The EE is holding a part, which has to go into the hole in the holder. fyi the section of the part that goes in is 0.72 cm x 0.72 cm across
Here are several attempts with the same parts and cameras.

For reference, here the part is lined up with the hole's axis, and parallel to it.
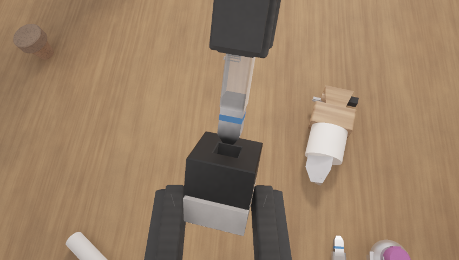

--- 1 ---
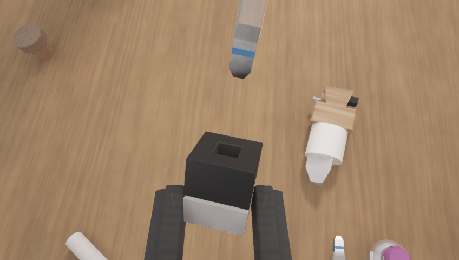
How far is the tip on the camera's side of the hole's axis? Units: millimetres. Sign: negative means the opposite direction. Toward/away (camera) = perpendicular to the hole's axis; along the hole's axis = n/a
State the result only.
-10.5
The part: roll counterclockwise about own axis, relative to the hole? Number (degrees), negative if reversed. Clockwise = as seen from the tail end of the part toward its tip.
4
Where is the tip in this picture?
(239, 75)
